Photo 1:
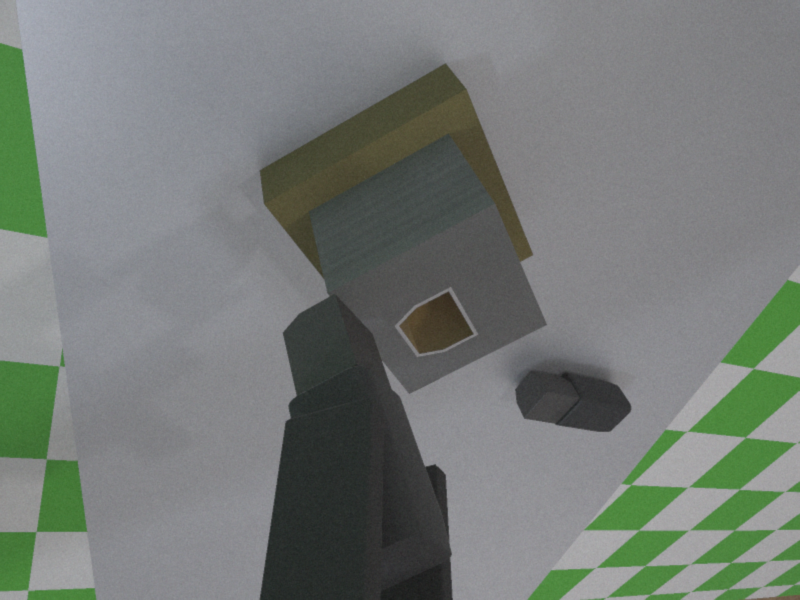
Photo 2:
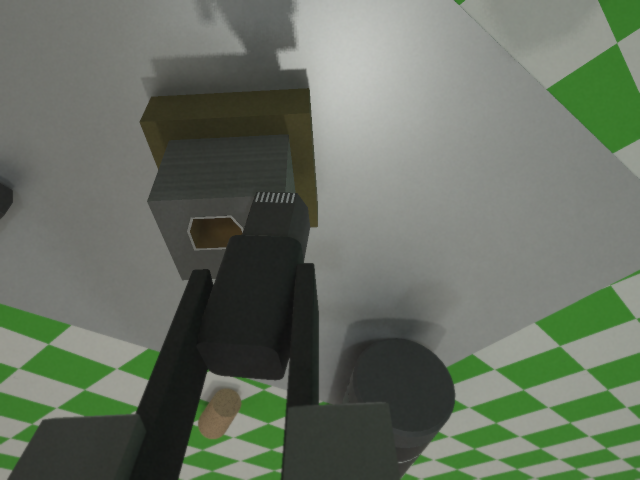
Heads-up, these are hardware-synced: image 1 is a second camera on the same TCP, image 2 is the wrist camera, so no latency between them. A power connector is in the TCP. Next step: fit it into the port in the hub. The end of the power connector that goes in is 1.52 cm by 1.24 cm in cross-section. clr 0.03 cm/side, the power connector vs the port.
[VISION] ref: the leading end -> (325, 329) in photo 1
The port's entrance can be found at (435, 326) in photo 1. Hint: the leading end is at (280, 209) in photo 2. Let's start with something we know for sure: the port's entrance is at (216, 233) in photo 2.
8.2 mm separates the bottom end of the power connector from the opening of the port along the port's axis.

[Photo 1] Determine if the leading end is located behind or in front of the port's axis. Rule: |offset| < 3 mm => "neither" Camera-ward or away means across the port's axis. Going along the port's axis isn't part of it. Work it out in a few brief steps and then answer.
Photo 1: leading end at (325, 329), port at (435, 326)
Photo 2: leading end at (280, 209), port at (216, 233)
Let g be the gap along the axis, d the offset away from photo 1's camera, and s the offset to the right in photo 1
s ≈ -21.1 mm
In photo 1 it looks -7.2 mm out along the axis: 0.73 g + 0.68 d + 0.08 s = -7.2
In photo 2 it looks 14.9 mm across the axis (right is positive): -1.0 d + 0.1 s = 14.9
Solving: g = 8.3 mm, d = -17.0 mm
Answer: in front
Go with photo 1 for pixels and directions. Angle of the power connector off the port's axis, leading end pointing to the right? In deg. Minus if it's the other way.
-2
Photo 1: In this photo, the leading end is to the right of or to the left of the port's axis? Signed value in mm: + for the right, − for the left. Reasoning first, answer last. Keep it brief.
Leading end at (325, 329), port at (435, 326)
Gap along the axis ≈ 8.2 mm
Pushed straight in, it lands at (320, 301)
Its miss has a component of 102.0 px to the left
Scale that way ≈ 4.84 px/mm
Offset = 102.0 / 4.84 = 21.1 mm
Answer: -21.1
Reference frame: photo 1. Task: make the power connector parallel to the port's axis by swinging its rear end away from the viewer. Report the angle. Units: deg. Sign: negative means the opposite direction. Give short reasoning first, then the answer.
If it were straight, the power connector would be seen about 44° from end-on
It's seen about 51° from end-on
Its rear end leans 51 - 44 = 7° away from the viewer, so its leading end points toward the viewer
Answer: -7
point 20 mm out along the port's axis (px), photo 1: (464, 397)
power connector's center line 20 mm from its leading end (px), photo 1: (351, 420)
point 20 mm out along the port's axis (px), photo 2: (206, 286)
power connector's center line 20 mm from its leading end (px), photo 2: (265, 268)
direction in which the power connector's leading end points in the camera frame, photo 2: [0.12, -0.74, 0.67]
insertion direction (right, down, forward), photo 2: [-0.02, -0.73, 0.68]
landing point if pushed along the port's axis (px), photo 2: (281, 189)
